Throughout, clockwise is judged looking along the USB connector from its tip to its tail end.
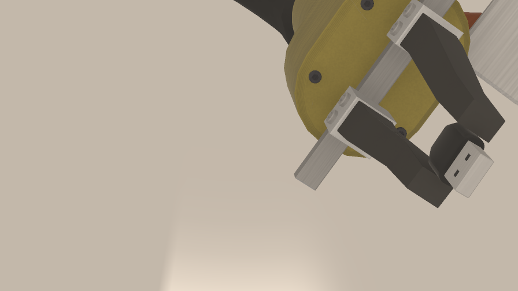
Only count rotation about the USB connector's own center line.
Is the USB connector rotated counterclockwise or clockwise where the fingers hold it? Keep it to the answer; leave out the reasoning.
counterclockwise
